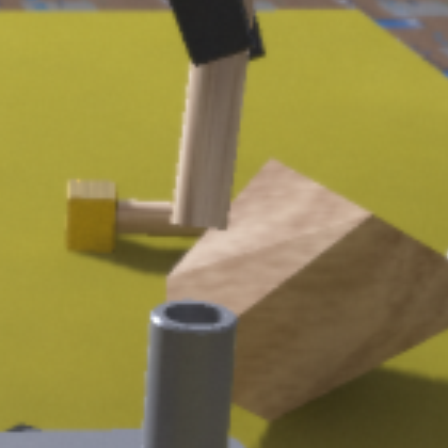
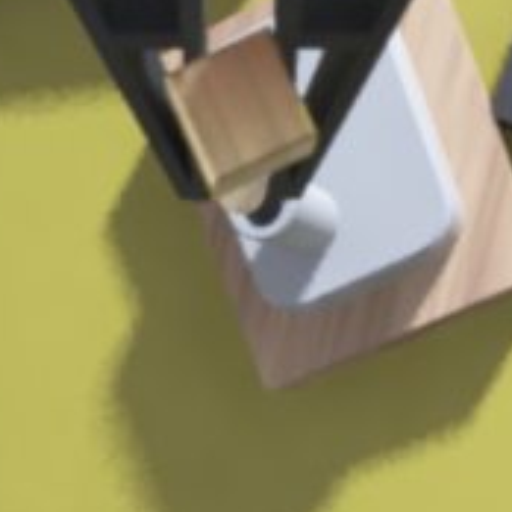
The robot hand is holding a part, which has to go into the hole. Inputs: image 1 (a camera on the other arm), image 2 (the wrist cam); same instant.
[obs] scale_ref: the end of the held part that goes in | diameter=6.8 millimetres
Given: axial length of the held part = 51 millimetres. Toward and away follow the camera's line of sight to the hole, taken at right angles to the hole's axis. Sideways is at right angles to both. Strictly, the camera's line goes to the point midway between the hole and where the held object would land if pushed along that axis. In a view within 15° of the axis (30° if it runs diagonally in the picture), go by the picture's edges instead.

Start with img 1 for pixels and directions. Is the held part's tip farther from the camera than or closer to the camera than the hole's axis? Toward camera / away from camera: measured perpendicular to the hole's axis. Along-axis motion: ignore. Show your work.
Img 1: tip at [199, 227], hole at [194, 314]
Img 2: tip at [240, 188], hole at [259, 201]
Let g be the gap along the axis, d the offset away from img 1's camera, and s the offset to the right in img 1
s ≈ -0.2 mm
In img 1 it looks 10.5 mm out along the axis: 0.93 g + 0.36 d = 10.5
In img 2 it looks 3.0 mm out along the axis: 0.34 g - 0.79 d - 0.51 s = 3.0
Solving: g = 10.9 mm, d = 1.0 mm
Answer: Farther
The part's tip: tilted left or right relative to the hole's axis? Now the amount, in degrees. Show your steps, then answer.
Tip at [199, 227]
10 mm back along its center line: [209, 144]
If it were straight, that would be at [204, 147]
The difference has a component of 4.3 px right
At about 8.37 px/mm, that's 4.3 / 8.37 = 0.5 mm
Its tail end leans asin(0.5 / 10) = 3° that way, so its tip points left
Answer: 3 deg left
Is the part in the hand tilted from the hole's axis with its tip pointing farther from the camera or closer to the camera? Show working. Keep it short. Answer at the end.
If it were straight, the part would be seen about 71° from end-on
It's seen about 90° from end-on
Its tail end leans 90 - 71 = 19° farther from the camera, so its tip points closer to the camera
Answer: Closer
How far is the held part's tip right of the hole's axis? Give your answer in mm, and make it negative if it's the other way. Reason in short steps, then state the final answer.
Tip at [199, 227], hole at [194, 314]
Gap along the axis ≈ 10.8 mm
Pushed straight in, it lands at [193, 311]
Its miss has a component of 1.3 px left
Scale that way ≈ 8.26 px/mm
Offset = 1.3 / 8.26 = 0.2 mm
Answer: -0.2
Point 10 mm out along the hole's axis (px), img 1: [199, 236]
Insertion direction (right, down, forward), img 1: [-0.06, 0.96, 0.29]
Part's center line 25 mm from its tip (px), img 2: [240, 154]
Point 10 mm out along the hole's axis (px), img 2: [236, 191]
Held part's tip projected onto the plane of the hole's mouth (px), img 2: [265, 199]
